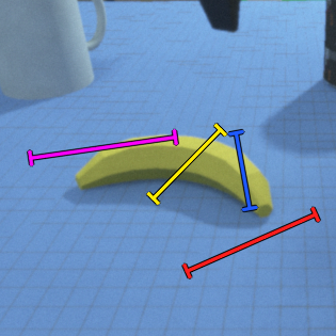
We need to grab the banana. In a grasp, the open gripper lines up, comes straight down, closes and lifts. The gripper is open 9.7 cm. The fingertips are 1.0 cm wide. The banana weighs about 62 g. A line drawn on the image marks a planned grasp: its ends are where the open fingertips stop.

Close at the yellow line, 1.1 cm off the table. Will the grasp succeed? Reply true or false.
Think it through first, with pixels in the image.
Open fingertips: [153, 198] and [220, 129]
Way in: clear.
The fingers overlap it by 1.6 cm from their tips.
Width at the pads: 3.0 cm
Once gripped, the pads press on it about 5° from head-on.
Weight: about 62 g
Center of mass: [183, 165], 0.8 cm horizontally from the middle of where it's gripped
The pads can hold that.
Answer: true
